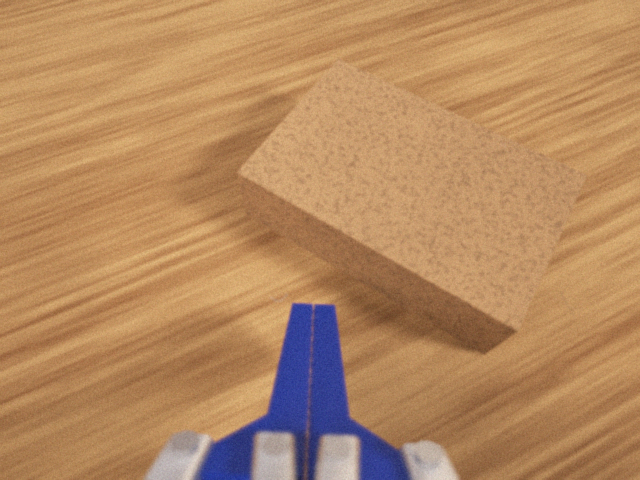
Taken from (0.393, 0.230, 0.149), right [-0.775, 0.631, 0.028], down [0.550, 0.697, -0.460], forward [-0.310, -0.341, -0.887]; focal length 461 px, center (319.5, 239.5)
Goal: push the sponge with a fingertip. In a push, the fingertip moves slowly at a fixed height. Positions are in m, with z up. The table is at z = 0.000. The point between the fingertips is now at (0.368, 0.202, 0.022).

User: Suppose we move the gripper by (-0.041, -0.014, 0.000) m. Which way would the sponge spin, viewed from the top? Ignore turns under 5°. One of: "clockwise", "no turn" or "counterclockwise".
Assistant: no turn

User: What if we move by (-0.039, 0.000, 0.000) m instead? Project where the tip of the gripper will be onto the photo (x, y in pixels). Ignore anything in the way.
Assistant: (410, 254)

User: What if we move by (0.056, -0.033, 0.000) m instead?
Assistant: (72, 363)

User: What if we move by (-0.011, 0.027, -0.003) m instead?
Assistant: (406, 384)

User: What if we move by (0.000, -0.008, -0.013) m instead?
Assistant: (296, 324)

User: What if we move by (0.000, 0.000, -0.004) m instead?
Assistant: (312, 335)
